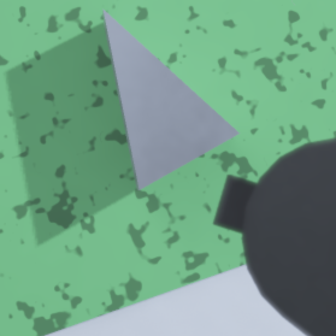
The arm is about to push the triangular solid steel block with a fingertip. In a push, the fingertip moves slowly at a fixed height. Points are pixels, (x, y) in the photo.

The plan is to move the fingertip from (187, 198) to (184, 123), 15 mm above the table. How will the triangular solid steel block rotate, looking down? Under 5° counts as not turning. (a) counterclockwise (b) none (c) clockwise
a
